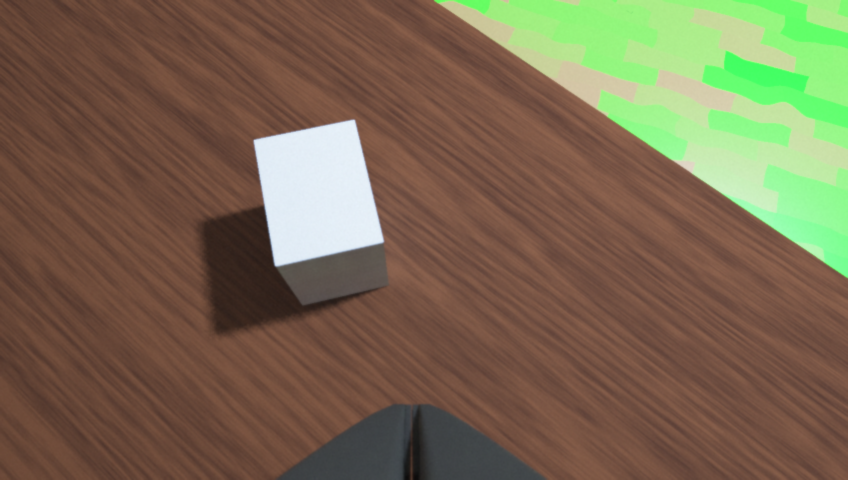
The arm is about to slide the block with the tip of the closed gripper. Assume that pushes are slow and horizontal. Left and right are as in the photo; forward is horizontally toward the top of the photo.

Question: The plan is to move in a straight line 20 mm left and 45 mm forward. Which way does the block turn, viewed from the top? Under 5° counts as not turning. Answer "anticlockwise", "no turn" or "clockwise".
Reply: no turn

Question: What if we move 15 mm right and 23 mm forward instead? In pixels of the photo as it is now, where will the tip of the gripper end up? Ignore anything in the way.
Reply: (467, 326)

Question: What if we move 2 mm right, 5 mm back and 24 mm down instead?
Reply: (418, 437)

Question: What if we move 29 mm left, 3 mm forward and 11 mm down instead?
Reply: (309, 403)

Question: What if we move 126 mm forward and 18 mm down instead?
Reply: (414, 56)

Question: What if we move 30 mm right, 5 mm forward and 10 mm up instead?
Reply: (533, 390)

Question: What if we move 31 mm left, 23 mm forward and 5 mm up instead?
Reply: (296, 320)
